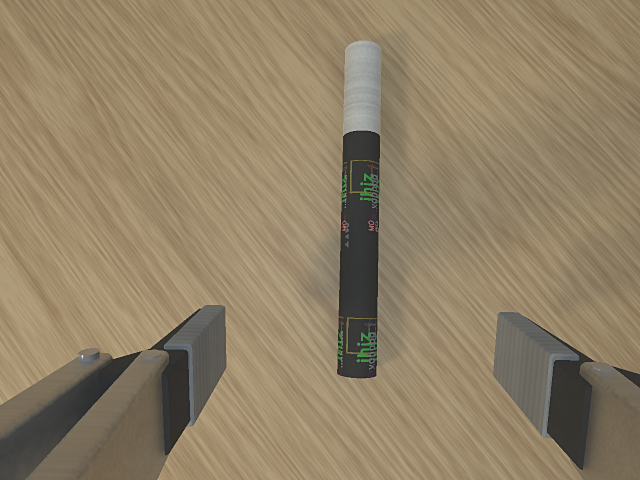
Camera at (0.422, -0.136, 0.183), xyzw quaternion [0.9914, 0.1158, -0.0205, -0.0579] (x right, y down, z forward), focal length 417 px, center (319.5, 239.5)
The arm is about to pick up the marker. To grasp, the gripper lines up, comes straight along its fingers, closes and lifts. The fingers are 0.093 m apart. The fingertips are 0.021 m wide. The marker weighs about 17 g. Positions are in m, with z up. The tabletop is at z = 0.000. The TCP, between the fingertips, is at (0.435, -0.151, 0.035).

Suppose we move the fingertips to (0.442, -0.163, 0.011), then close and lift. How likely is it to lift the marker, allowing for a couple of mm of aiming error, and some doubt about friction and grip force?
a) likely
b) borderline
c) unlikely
b
